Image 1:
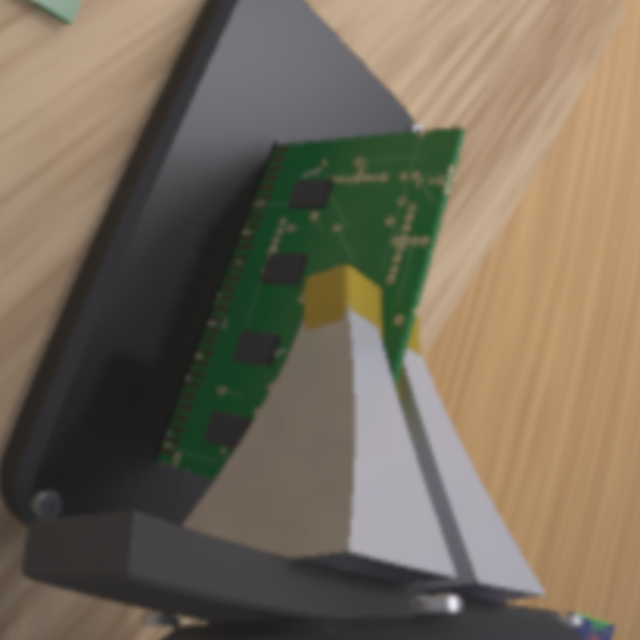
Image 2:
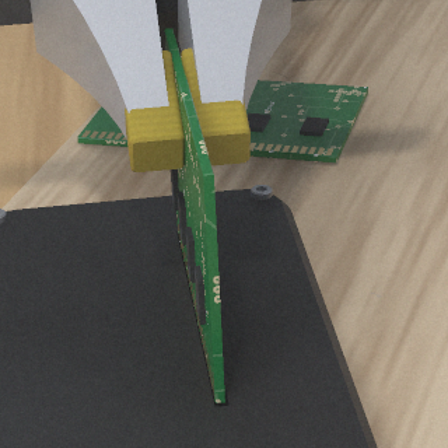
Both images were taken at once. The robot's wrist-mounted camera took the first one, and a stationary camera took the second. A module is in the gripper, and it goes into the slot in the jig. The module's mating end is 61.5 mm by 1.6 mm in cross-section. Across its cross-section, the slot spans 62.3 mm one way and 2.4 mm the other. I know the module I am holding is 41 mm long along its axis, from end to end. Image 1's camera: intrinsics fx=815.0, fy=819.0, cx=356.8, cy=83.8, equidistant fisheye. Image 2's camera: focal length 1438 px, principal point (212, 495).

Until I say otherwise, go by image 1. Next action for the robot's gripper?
It's lined up and straight, so slide it straight in.
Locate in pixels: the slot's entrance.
(220, 294)
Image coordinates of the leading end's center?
(221, 295)
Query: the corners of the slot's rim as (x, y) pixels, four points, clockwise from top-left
(273, 141), (281, 147), (163, 462), (153, 458)
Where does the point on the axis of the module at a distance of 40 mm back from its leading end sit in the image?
(410, 311)
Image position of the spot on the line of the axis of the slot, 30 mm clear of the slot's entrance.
(353, 305)
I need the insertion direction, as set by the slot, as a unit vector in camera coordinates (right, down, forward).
[-0.78, 0.12, 0.62]
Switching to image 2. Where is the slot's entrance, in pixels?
(200, 310)
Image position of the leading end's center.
(199, 309)
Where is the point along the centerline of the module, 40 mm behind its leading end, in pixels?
(186, 98)
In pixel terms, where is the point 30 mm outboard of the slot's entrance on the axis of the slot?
(192, 156)
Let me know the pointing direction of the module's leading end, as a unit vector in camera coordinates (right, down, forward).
[0.05, 0.79, 0.61]
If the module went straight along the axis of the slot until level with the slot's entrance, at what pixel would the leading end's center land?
(199, 310)
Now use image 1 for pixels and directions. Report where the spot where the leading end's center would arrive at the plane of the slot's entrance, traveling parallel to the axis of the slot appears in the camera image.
(220, 295)
